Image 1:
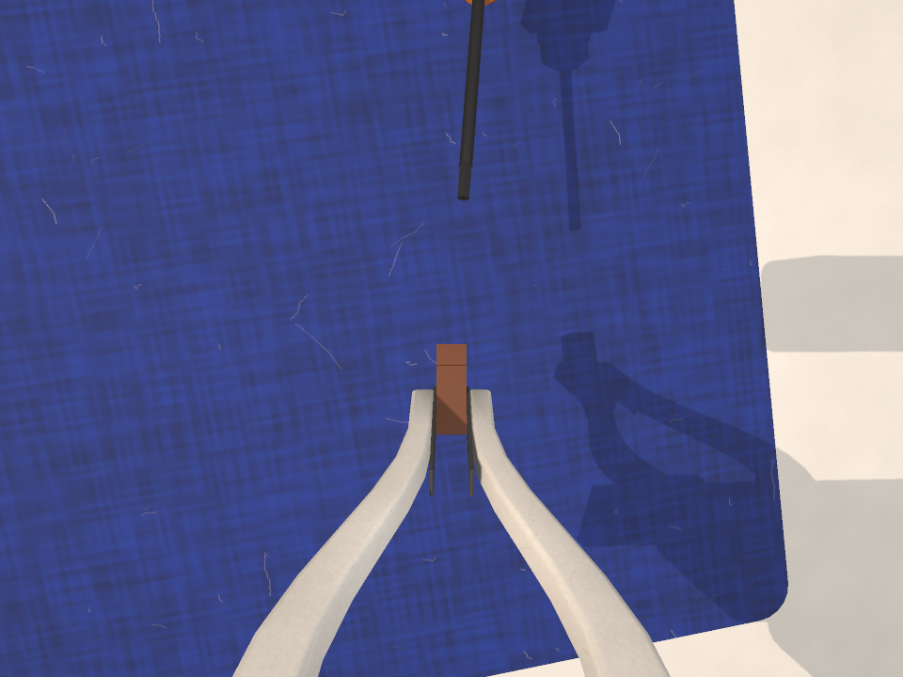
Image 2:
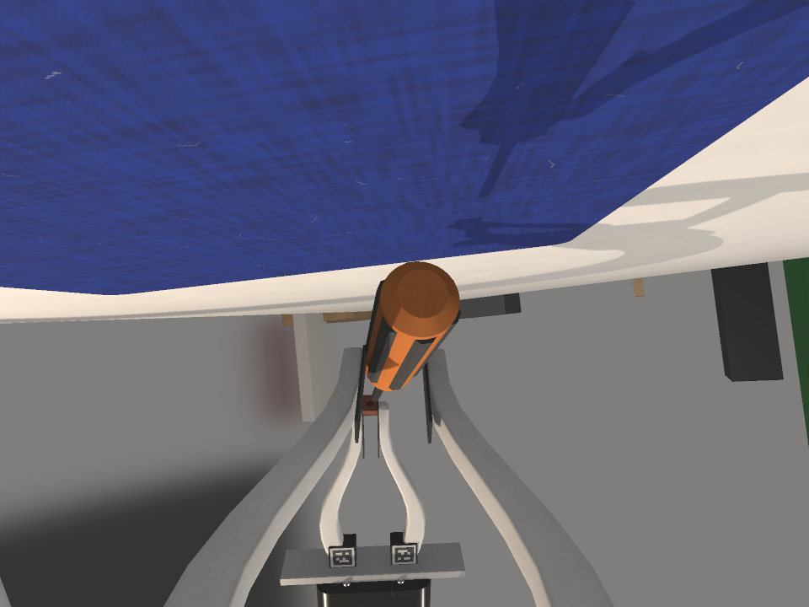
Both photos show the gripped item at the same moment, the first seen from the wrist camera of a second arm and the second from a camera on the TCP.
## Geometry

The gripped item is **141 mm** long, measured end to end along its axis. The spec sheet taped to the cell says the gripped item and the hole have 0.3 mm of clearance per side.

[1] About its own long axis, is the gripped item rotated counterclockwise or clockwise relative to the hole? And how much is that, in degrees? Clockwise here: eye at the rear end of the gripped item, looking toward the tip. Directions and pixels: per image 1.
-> Hard to tell from this view: probably between 25 degrees clockwise and 8 degrees counterclockwise. A closer look or another angle would help.
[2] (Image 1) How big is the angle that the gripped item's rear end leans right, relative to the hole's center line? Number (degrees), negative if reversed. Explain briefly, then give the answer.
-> Tip at (463, 198)
50 mm back along its center line: (475, 43)
If it were straight, that would be at (462, 42)
The difference has a component of 12.6 px right
At about 3.32 px/mm, that's 12.6 / 3.32 = 3.8 mm
Its rear end leans asin(3.8 / 50) = 4° that way, so its tip points left
Answer: 4
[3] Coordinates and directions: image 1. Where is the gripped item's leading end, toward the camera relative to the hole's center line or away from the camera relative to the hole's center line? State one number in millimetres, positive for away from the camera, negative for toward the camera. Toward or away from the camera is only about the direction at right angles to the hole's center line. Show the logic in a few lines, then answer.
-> Tip at (463, 198), hole at (451, 346)
Gap along the axis ≈ 42.4 mm
Pushed straight in, it lands at (463, 344)
Its miss has a component of 2.1 px toward the camera
Scale that way ≈ 0.62 px/mm
Offset = 2.1 / 0.62 = 3.4 mm
Answer: -3.4
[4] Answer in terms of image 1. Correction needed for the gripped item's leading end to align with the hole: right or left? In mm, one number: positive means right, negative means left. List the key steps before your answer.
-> Tip at (463, 198), hole at (451, 346)
Gap along the axis ≈ 42.4 mm
Pushed straight in, it lands at (463, 344)
Its miss has a component of 12.4 px right
Scale that way ≈ 3.65 px/mm
Offset = 12.4 / 3.65 = 3.4 mm
Answer: -3.4
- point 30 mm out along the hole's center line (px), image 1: (451, 243)
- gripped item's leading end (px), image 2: (375, 397)
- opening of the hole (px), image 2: (369, 402)
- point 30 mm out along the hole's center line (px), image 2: (368, 394)
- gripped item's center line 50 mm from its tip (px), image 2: (384, 377)
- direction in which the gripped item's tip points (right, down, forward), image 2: [-0.12, 0.32, 0.94]
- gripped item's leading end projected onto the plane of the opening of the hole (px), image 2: (375, 408)
